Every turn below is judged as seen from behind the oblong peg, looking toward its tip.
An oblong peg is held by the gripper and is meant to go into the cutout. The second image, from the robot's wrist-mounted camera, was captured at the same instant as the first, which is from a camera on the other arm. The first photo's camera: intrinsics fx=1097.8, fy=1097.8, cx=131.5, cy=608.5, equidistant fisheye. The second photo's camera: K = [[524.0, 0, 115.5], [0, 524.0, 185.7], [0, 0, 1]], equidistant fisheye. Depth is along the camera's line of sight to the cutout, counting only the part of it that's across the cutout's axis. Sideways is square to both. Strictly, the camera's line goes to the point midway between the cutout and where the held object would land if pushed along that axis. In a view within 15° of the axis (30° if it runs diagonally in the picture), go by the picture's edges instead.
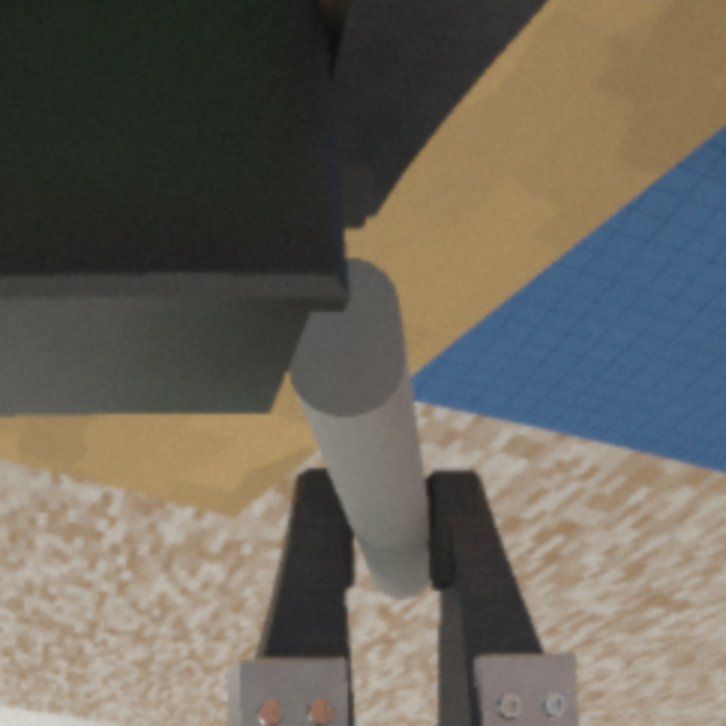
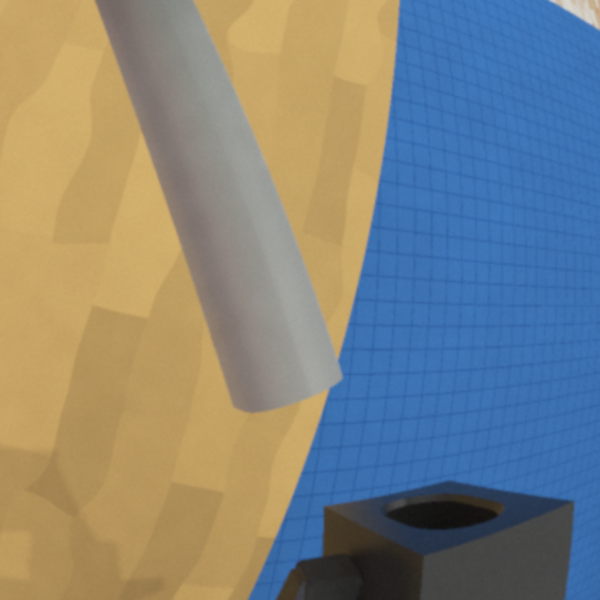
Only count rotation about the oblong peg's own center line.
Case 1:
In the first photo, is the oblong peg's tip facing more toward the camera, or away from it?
Toward
